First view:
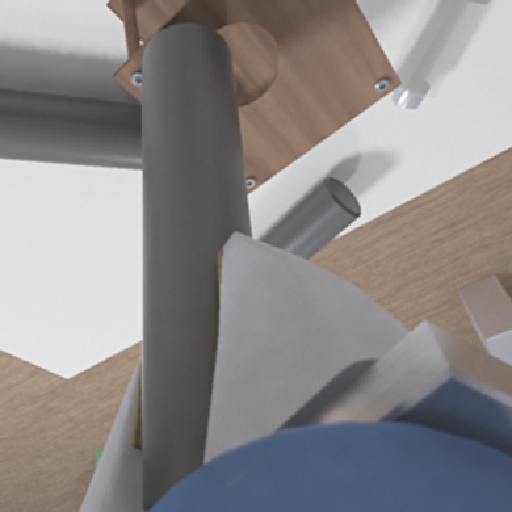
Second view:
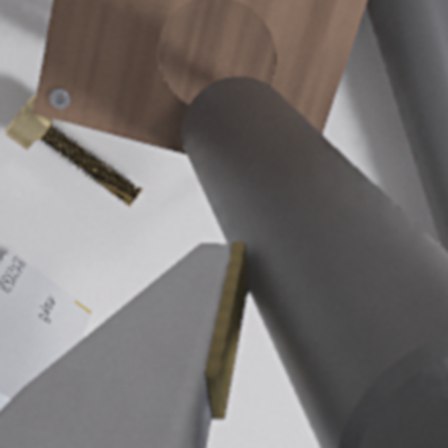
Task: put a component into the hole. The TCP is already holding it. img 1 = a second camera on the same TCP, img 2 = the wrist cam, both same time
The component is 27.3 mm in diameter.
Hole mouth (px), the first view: (236, 68)
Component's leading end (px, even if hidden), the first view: (187, 62)
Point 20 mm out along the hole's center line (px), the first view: (249, 104)
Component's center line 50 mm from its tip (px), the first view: (194, 194)
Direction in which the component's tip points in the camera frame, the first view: [-0.05, -0.90, 0.44]
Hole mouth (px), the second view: (217, 57)
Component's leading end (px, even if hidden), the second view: (238, 131)
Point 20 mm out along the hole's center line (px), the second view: (215, 75)
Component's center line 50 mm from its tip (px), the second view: (287, 200)
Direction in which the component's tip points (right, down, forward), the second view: [-0.32, -0.40, 0.86]
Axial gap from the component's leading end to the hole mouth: 4 mm
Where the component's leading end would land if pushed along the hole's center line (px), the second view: (238, 126)
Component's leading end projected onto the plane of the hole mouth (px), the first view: (185, 55)
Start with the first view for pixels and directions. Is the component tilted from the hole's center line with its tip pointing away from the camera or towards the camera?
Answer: Towards
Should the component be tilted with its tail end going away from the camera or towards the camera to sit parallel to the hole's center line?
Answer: Towards
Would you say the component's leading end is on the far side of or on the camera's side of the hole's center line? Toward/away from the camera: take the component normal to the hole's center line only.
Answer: Camera's side
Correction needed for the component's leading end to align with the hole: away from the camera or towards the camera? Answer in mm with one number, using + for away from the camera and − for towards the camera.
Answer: 10
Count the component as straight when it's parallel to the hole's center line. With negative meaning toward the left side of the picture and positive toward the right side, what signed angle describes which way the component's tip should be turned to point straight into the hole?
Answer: -8°
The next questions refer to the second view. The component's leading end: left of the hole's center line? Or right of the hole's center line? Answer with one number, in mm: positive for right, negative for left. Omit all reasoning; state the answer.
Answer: 4
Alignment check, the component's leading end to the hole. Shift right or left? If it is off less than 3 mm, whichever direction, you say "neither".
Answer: Left
